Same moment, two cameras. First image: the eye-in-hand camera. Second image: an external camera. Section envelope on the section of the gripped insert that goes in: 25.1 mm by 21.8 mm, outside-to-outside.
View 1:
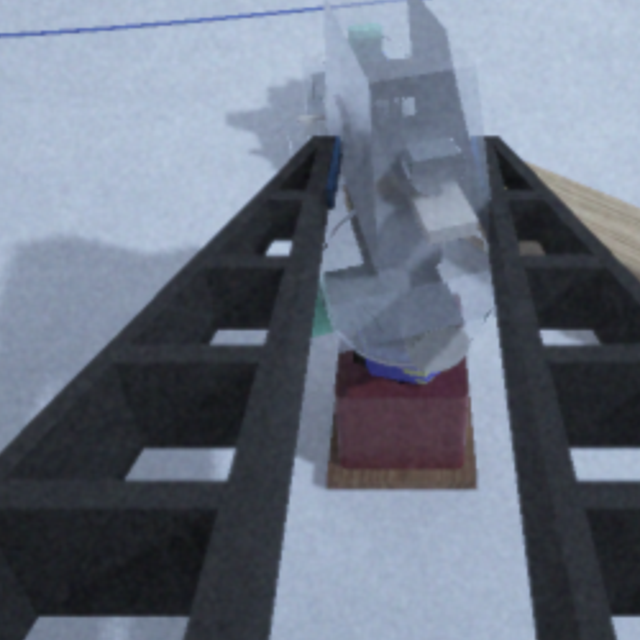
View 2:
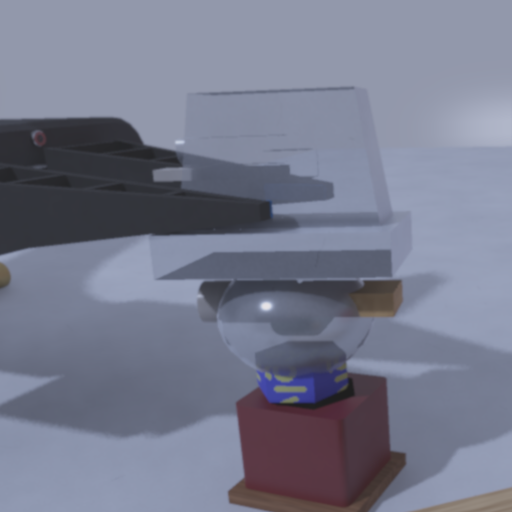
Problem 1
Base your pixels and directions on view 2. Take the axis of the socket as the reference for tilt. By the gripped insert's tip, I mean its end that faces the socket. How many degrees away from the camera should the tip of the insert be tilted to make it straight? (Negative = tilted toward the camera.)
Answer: 3°
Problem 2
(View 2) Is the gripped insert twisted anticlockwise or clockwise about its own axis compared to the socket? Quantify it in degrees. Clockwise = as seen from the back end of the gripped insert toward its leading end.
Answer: Anticlockwise, 15°
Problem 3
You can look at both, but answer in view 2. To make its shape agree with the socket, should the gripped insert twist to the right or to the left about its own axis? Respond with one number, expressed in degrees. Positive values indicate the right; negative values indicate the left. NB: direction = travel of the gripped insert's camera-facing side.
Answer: -15
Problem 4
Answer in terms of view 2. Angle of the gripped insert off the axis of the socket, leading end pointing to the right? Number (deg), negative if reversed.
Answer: -1
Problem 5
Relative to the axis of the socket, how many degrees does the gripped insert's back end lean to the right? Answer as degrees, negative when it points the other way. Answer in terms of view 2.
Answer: +1
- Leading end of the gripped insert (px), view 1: [410, 344]
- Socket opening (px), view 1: [402, 340]
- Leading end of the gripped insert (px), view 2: [302, 388]
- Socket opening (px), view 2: [313, 390]
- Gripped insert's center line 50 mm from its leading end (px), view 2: [288, 203]
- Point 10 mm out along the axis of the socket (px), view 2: [310, 356]
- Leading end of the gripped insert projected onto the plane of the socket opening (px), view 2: [303, 392]
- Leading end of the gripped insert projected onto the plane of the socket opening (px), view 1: [410, 347]
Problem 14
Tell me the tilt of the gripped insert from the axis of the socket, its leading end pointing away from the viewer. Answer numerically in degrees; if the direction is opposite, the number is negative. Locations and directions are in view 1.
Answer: +1
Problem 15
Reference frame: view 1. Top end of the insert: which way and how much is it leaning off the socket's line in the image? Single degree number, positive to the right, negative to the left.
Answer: -3°
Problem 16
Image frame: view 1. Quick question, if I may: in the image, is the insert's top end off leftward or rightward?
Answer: It is off 3° leftward.
